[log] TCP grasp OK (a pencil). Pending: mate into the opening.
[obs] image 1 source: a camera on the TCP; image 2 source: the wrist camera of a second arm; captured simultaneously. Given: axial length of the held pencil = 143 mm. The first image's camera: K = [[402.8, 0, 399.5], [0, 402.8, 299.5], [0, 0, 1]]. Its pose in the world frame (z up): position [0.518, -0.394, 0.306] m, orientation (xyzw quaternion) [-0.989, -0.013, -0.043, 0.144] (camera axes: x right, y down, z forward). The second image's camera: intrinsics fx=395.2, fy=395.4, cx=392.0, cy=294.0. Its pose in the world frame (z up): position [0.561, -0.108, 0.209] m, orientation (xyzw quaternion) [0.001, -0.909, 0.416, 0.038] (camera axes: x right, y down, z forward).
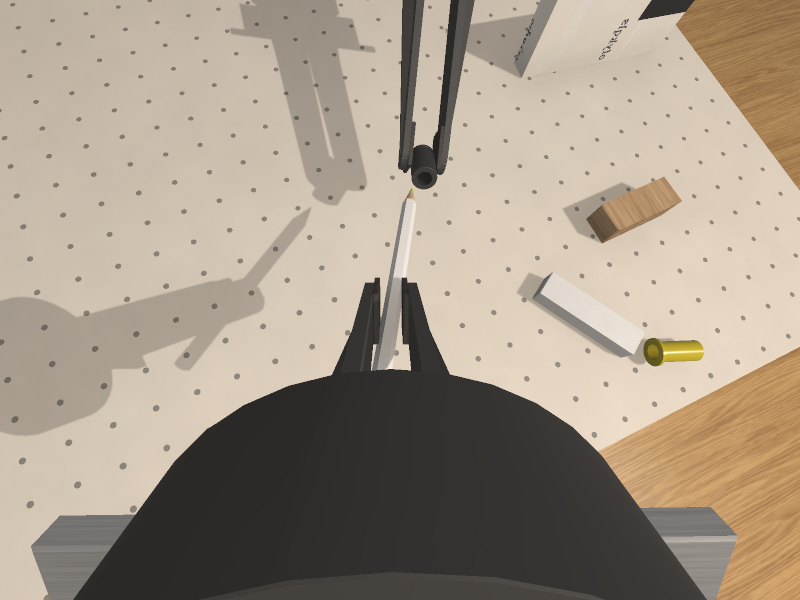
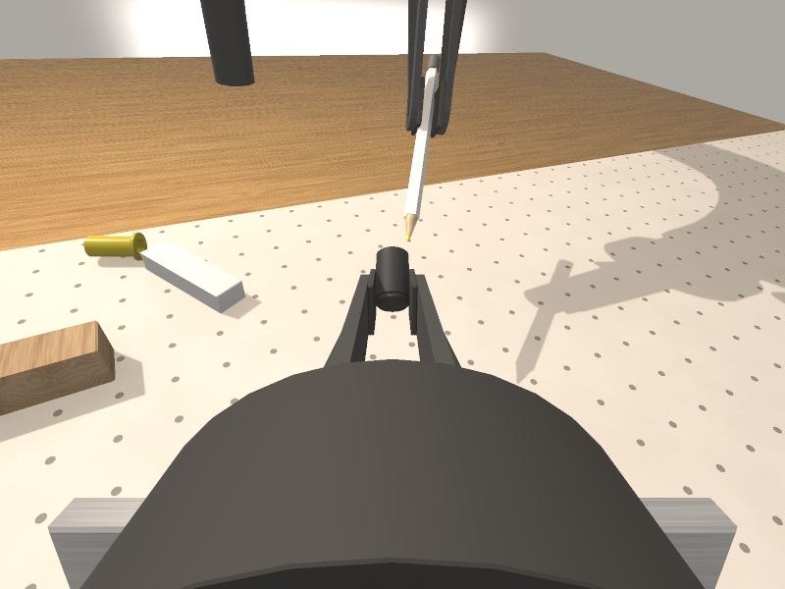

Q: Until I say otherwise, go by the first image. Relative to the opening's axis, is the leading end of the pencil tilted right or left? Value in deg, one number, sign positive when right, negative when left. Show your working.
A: Leading end at (412, 188)
50 mm back along its center line: (402, 248)
If it were straight, that would be at (416, 248)
The difference has a component of 14.3 px left
At about 2.04 px/mm, that's 14.3 / 2.04 = 7.0 mm
Its rear end leans asin(7.0 / 50) = 8° that way, so its leading end points right
Answer: 8
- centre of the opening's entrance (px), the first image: (424, 178)
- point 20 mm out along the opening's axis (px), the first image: (426, 199)
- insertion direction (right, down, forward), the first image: [-0.02, -0.77, 0.64]
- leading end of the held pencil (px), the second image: (407, 241)
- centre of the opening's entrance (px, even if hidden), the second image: (392, 254)
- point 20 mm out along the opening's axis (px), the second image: (392, 219)
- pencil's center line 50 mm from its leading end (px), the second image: (419, 165)
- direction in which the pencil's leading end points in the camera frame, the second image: [-0.14, 0.88, -0.46]
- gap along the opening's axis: 8.6 mm
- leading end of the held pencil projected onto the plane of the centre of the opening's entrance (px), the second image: (408, 256)
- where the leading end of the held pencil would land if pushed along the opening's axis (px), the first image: (411, 179)

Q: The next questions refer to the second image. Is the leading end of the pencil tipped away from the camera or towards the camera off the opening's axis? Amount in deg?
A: towards, 2°

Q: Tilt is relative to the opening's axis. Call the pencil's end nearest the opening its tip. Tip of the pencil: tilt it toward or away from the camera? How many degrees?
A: Away, 2°

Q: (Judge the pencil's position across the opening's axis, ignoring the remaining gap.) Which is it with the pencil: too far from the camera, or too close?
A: Too far from the camera, 2.0 mm.

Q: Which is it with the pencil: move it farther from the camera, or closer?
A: Move it closer to the camera, 2.0 mm.
